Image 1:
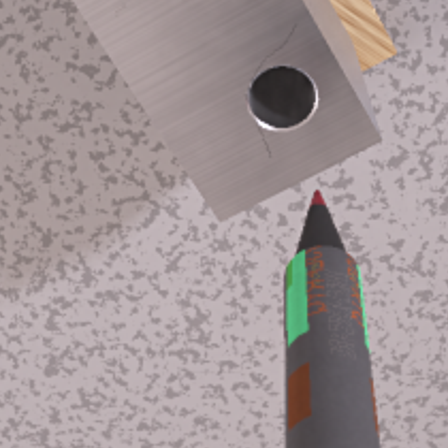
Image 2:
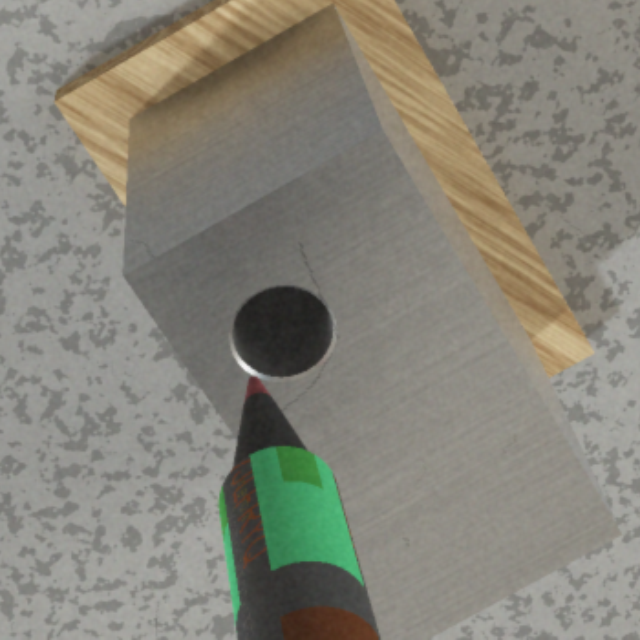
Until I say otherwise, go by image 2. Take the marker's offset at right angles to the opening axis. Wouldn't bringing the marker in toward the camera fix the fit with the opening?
No
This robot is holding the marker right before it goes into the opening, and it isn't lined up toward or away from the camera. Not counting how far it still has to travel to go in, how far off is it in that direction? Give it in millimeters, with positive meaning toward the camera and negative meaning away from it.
+8.0 mm
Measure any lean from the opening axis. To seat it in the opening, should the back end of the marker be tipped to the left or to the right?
left
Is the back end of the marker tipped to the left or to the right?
right
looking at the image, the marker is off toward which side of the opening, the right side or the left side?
the left side
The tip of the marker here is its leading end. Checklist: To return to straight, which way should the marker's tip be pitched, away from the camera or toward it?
The tip should be pitched 1.8° toward the camera.
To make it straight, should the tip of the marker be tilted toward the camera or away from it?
The tip should be tilted 1.8° toward the camera.
